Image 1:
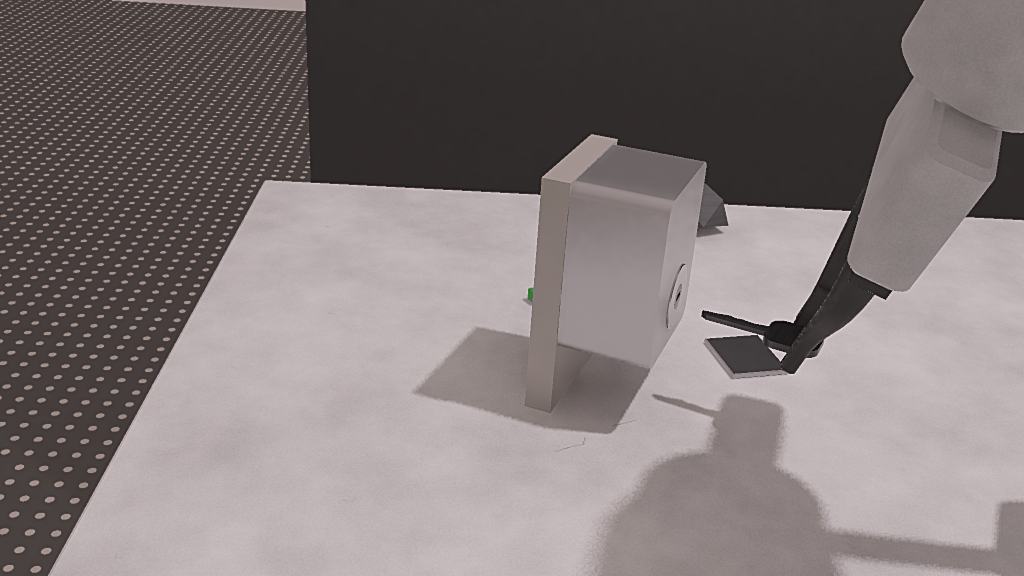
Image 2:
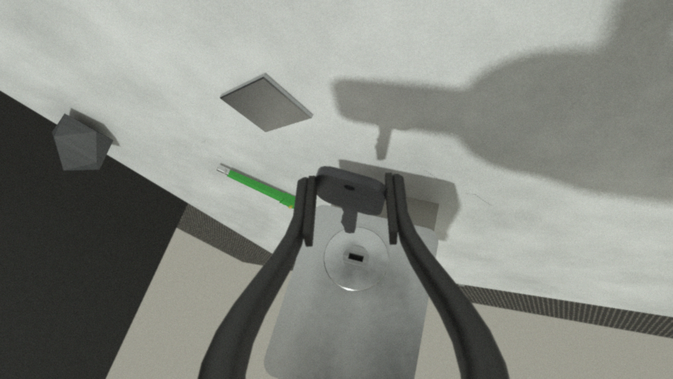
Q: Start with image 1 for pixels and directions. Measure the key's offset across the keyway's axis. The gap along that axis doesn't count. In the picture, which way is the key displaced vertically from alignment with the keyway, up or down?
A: Down
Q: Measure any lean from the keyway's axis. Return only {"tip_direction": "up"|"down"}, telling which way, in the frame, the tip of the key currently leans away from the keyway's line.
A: {"tip_direction": "up"}
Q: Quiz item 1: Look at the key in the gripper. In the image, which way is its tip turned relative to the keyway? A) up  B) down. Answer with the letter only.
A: A
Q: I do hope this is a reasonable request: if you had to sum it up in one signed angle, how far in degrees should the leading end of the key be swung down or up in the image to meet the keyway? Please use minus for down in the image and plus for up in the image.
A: -2°
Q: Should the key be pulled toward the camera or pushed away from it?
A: pulled
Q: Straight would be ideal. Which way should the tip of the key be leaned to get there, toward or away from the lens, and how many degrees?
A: Toward the lens, 4°
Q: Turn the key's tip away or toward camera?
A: toward
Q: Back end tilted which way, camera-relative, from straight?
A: Toward the camera.
